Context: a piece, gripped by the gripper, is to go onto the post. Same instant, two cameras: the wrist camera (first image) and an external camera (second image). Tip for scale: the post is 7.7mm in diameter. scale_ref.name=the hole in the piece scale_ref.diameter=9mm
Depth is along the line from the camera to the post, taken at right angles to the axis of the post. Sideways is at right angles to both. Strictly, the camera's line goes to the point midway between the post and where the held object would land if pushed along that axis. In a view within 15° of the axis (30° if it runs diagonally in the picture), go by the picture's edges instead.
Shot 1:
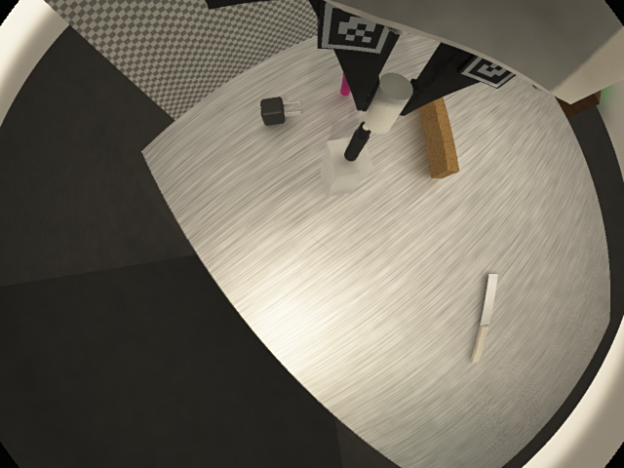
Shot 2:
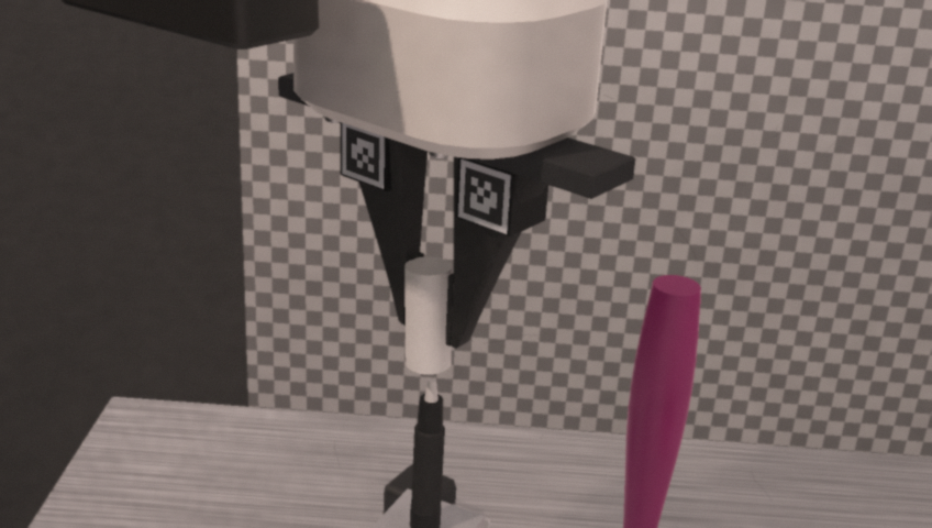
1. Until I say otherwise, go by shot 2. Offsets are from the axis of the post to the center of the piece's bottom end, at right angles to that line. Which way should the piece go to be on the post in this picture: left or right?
right

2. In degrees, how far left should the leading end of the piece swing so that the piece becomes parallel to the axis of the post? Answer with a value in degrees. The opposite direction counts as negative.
3

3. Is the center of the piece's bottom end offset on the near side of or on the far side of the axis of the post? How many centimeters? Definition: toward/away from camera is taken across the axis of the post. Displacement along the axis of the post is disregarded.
near side, 0.4 cm

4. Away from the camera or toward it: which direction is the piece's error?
Toward the camera.
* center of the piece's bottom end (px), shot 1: (377, 122)
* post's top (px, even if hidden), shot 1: (369, 121)
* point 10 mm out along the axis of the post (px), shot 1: (374, 111)
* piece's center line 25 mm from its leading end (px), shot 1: (392, 92)
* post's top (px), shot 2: (432, 380)
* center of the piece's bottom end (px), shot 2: (428, 364)
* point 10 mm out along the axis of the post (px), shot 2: (433, 349)
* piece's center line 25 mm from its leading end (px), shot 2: (428, 281)
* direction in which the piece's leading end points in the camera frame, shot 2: [-0.01, 0.92, 0.39]
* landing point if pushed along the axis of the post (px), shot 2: (427, 388)
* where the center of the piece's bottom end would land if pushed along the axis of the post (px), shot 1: (373, 129)
